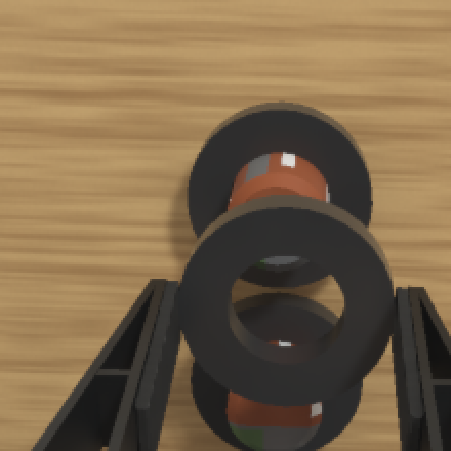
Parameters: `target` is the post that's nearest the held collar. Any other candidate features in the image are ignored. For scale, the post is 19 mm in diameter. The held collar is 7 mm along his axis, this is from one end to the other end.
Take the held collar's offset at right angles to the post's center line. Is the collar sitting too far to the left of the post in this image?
No

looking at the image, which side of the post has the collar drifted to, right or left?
right

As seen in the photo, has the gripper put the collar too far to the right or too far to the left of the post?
It has put it too far to the right.

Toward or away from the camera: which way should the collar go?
Toward the camera
